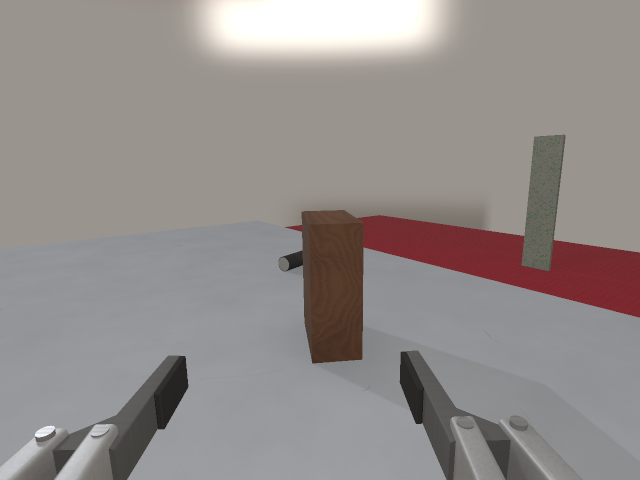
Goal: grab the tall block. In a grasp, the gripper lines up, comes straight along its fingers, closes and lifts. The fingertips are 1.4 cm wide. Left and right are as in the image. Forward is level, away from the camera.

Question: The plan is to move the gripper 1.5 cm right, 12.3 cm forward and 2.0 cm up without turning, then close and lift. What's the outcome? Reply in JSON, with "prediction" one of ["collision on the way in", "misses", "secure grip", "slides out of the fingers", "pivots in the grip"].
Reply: {"prediction": "secure grip"}

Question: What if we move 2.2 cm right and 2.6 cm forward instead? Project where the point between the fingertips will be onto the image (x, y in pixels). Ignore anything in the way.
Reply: (343, 338)

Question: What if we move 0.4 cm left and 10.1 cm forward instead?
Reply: (298, 287)
